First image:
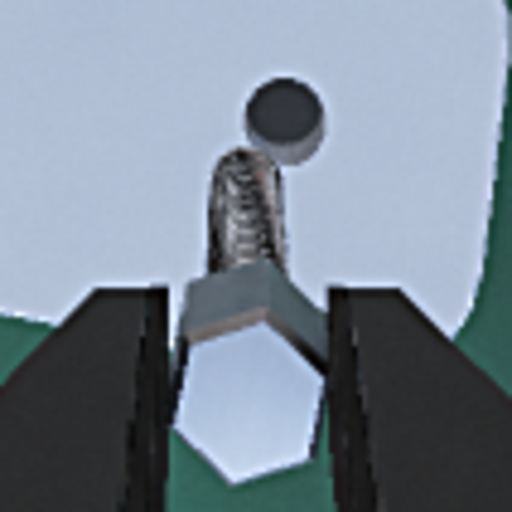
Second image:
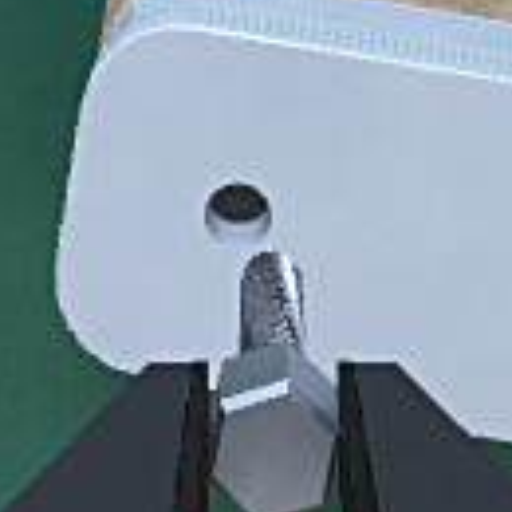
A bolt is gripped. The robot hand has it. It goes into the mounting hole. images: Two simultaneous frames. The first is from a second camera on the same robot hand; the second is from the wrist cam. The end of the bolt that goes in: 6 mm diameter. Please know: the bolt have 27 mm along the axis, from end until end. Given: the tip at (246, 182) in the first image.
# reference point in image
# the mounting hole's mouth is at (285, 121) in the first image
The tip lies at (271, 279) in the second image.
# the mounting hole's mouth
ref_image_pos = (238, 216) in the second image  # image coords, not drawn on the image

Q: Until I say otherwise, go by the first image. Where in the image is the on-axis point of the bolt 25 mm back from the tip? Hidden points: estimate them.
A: (248, 382)

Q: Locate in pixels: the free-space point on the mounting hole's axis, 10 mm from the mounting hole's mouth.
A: (289, 163)

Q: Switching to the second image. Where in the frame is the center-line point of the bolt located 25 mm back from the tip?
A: (273, 441)

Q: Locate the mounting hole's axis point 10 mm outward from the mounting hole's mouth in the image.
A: (235, 268)

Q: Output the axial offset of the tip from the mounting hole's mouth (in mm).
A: 12.6 mm

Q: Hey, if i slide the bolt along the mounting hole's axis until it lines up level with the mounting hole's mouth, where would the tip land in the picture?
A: (270, 211)

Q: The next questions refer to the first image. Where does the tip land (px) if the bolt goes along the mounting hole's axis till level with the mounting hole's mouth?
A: (245, 127)

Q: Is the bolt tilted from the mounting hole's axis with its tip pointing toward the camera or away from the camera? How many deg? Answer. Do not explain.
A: Toward, 6°

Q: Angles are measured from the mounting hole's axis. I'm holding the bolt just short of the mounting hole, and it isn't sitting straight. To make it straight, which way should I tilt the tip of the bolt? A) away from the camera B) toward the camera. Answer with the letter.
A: A

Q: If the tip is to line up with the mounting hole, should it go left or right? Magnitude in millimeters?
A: Right, 3.6 mm

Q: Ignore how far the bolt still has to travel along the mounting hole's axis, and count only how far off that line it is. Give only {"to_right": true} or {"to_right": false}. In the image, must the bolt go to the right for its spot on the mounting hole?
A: {"to_right": true}

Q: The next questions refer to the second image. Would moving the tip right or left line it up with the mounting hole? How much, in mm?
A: Left, 3.5 mm

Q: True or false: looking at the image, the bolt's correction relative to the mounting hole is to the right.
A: False
